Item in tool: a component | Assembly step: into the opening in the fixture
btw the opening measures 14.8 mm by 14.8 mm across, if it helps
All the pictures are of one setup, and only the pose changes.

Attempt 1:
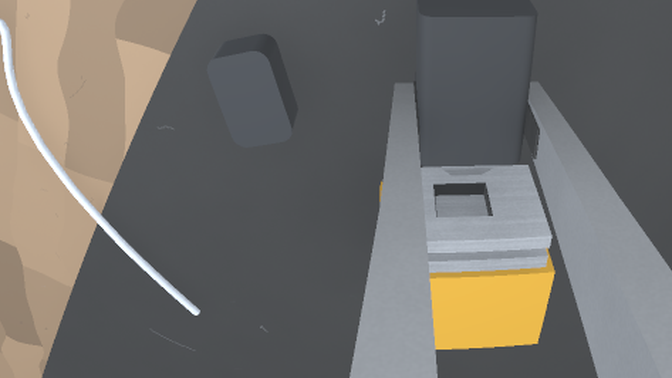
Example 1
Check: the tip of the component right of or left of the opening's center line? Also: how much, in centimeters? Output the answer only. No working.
0.0 cm
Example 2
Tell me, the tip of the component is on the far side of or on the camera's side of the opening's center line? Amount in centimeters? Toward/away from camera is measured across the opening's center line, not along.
0.0 cm
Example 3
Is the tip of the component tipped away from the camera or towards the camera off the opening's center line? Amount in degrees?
0°
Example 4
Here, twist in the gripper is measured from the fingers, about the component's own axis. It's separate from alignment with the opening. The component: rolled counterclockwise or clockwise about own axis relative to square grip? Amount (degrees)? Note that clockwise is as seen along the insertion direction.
0°
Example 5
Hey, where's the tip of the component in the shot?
[464, 166]
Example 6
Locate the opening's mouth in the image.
[462, 199]
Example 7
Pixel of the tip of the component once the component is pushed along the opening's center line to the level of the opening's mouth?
[462, 199]

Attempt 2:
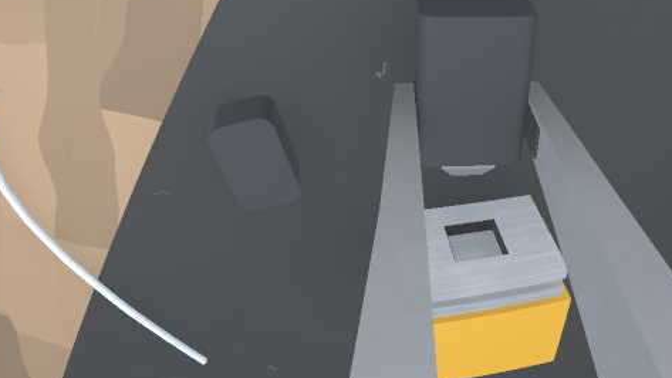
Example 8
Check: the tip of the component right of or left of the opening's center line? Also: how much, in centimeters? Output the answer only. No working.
Left, 0.4 cm
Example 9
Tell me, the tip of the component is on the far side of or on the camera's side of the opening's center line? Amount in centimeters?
Far side, 0.4 cm
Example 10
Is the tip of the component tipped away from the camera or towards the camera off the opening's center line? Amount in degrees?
Towards, 2°
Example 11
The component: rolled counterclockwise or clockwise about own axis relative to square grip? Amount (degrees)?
0°
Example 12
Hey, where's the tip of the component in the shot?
[464, 166]
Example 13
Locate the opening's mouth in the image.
[475, 239]
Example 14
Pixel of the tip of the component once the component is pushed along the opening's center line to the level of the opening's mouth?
[460, 230]

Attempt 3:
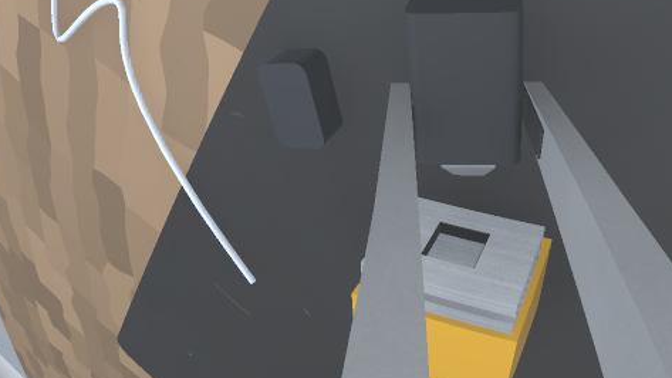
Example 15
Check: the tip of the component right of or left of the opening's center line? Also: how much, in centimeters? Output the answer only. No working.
Right, 0.2 cm
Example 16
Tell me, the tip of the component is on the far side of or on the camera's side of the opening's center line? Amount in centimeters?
Far side, 0.7 cm
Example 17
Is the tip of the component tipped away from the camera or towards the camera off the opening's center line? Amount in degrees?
Towards, 2°
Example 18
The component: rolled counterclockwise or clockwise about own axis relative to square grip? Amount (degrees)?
Clockwise, 10°
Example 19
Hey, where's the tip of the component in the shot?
[470, 167]
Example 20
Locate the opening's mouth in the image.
[456, 244]
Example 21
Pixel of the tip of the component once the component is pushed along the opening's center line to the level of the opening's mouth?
[464, 229]

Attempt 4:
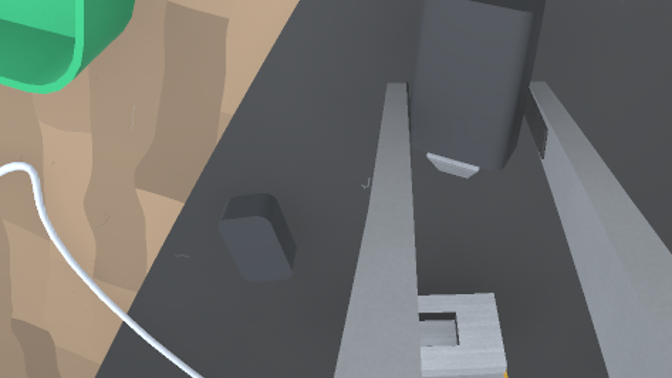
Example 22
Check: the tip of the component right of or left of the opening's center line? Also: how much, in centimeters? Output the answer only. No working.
Right, 0.3 cm
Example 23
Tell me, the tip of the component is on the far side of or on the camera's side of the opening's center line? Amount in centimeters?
Camera's side, 0.2 cm
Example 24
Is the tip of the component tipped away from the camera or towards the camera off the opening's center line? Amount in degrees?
Towards, 8°
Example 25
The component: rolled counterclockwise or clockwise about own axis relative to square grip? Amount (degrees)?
Clockwise, 24°
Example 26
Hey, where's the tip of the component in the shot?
[457, 168]
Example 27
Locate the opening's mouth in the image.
[435, 329]
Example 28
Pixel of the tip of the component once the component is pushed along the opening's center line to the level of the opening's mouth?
[444, 333]

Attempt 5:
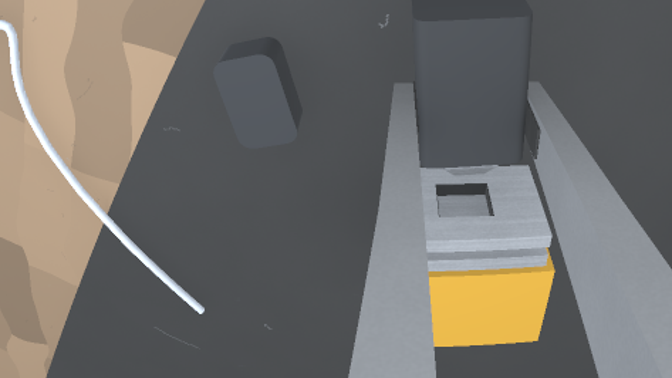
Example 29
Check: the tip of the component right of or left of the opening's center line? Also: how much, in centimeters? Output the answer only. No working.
0.0 cm
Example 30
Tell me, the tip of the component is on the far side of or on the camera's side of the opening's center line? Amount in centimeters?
Camera's side, 0.2 cm
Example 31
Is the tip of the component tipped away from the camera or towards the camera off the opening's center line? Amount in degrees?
Away, 1°
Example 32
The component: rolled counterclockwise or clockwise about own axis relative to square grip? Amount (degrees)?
0°
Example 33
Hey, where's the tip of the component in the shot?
[467, 166]
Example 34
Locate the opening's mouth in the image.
[464, 199]
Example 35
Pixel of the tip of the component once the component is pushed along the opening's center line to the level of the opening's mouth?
[464, 204]

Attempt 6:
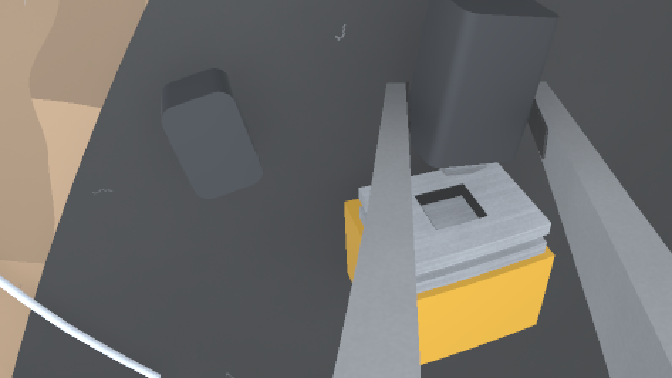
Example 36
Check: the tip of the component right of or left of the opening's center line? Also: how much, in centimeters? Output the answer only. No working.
Left, 0.1 cm
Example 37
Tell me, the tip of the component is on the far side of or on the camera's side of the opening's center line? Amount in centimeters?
Far side, 0.3 cm
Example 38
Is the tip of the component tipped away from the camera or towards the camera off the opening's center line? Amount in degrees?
Towards, 6°
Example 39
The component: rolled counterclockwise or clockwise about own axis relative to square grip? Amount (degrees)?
Counterclockwise, 22°
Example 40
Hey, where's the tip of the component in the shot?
[452, 166]
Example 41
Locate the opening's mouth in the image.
[450, 205]
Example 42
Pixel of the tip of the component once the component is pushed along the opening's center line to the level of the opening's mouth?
[449, 199]
